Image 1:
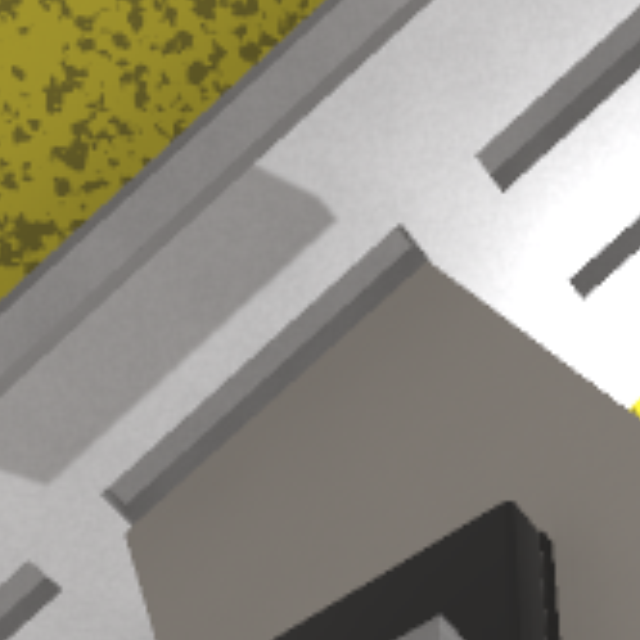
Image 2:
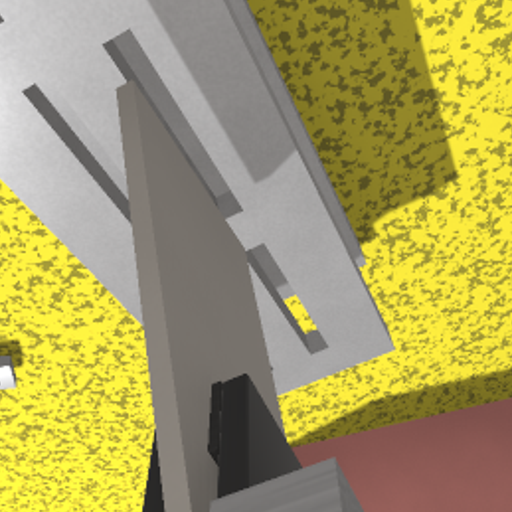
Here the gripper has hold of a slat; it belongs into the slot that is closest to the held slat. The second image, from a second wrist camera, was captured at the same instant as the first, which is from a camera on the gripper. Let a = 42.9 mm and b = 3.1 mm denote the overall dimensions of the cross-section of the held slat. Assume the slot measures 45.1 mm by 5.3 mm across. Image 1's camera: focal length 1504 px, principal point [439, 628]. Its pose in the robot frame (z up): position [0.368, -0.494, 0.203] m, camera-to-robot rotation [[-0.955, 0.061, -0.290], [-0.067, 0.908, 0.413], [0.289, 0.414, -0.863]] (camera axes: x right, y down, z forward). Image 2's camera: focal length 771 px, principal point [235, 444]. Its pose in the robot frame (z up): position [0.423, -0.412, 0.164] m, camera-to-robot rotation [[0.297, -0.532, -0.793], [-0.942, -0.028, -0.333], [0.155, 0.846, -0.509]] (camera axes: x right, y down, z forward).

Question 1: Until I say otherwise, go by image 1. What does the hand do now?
It's lined up and straight, so push it straight in.
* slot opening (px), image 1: [264, 377]
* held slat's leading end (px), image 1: [283, 407]
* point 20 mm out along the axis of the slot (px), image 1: [302, 430]
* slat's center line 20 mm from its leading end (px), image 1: [326, 470]
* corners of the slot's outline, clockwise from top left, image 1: [99, 495], [400, 222], [429, 259], [133, 526]
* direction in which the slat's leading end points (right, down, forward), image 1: [-0.29, -0.42, 0.86]
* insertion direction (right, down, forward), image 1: [-0.29, -0.41, 0.86]
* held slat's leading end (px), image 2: [188, 177]
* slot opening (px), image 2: [181, 137]
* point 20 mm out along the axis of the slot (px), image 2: [195, 211]
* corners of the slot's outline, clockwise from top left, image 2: [102, 44], [129, 28], [243, 210], [220, 221]
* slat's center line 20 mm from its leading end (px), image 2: [202, 258]
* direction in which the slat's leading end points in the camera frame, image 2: [-0.15, -0.85, 0.51]
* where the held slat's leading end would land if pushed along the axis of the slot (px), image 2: [180, 137]
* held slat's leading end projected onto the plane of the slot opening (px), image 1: [263, 378]
